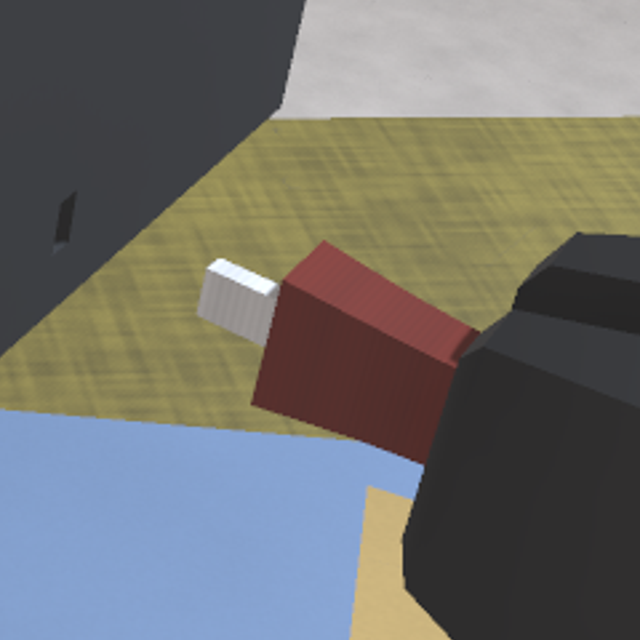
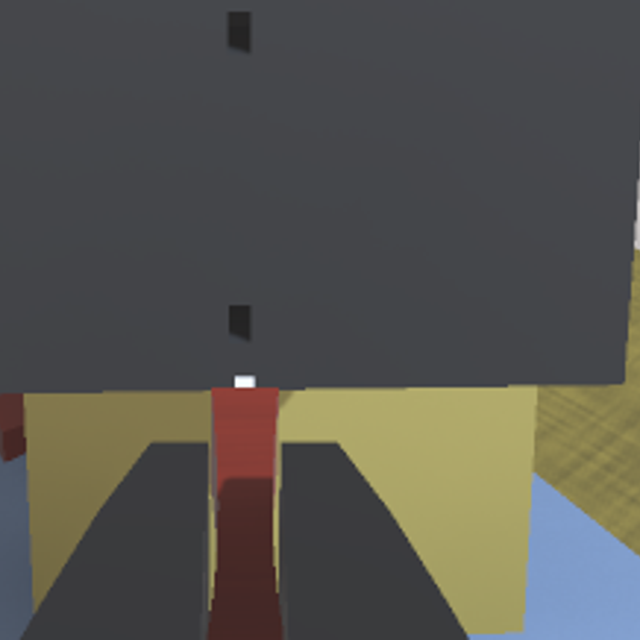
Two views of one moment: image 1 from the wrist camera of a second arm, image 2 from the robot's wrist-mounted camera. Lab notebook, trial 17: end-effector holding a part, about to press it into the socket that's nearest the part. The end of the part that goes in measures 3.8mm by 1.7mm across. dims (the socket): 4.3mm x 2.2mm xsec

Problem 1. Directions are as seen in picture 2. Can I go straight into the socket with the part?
Yes. It's lined up and straight, so slide it straight in.
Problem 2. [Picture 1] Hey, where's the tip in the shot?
x=207, y=286
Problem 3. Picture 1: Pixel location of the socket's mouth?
x=64, y=223
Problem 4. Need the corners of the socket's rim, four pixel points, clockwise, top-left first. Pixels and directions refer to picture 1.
x=60, y=203, x=77, y=190, x=68, y=242, x=52, y=255
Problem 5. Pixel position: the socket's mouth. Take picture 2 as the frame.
x=239, y=323
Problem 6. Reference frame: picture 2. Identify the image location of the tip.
x=244, y=393
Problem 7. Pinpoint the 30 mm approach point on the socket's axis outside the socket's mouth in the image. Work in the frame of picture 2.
x=248, y=538
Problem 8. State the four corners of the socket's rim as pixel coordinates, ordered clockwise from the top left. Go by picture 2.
x=228, y=304, x=251, y=304, x=251, y=342, x=228, y=342
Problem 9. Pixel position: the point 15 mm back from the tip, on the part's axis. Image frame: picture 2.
x=244, y=504
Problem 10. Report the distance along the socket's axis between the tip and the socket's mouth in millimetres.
10.8 mm
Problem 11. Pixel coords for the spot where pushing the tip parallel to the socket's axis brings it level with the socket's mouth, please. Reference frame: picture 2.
x=241, y=324
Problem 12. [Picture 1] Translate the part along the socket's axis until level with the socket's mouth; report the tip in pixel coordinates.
x=65, y=223
